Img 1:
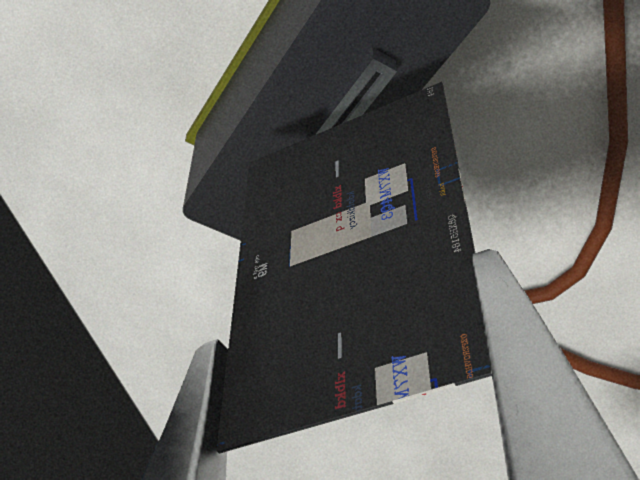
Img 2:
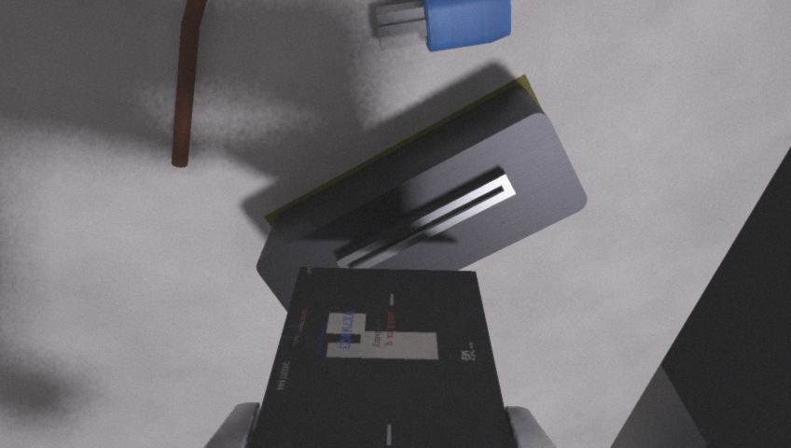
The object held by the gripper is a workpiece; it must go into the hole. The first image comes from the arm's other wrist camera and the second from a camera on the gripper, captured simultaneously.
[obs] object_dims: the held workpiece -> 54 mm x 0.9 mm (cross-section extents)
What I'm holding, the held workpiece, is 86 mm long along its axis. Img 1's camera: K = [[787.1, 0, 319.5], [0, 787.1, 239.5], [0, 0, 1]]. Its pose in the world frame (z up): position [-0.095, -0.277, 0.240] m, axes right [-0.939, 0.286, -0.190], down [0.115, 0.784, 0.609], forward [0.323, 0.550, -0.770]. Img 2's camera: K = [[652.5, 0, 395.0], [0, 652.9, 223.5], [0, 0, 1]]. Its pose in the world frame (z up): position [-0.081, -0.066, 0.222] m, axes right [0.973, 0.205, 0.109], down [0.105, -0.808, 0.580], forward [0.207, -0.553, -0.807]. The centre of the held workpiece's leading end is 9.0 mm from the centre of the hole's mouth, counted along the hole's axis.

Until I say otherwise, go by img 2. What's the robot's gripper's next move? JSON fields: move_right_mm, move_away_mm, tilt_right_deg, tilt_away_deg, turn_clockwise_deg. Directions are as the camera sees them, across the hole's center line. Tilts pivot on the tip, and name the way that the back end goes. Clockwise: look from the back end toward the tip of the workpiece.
{"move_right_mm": 11.5, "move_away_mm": -9.4, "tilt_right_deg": 0, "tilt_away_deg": -1, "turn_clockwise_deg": -31}

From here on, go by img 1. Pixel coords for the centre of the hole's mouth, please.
(322, 146)

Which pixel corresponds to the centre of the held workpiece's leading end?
(342, 124)

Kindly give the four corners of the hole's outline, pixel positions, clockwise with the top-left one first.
(374, 75), (378, 77), (277, 207), (273, 205)

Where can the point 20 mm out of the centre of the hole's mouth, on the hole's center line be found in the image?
(322, 195)

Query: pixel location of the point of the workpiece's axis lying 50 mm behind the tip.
(345, 267)

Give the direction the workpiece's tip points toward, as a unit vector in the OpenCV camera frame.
[0.01, -0.69, 0.72]

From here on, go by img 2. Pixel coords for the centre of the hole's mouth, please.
(423, 228)

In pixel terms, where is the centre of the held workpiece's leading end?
(387, 269)

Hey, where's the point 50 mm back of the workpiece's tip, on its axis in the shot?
(384, 374)

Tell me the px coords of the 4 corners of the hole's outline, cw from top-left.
(351, 263), (498, 188), (500, 191), (353, 266)

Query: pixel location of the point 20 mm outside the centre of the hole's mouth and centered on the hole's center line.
(426, 258)

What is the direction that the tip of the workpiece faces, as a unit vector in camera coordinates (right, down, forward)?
[0.01, -0.43, 0.90]

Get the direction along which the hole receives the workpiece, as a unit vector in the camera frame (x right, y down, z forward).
[0.00, -0.42, 0.91]

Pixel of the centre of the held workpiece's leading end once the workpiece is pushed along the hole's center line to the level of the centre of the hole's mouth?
(388, 256)

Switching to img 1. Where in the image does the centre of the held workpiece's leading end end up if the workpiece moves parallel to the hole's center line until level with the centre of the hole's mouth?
(341, 103)

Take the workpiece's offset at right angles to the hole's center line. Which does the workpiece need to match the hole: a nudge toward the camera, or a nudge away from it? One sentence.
It needs a nudge away from the camera.

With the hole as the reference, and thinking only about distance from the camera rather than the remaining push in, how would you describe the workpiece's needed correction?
Further from the camera

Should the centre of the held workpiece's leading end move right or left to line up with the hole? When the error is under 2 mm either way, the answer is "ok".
left

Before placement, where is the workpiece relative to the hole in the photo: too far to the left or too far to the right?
It's too far to the right.
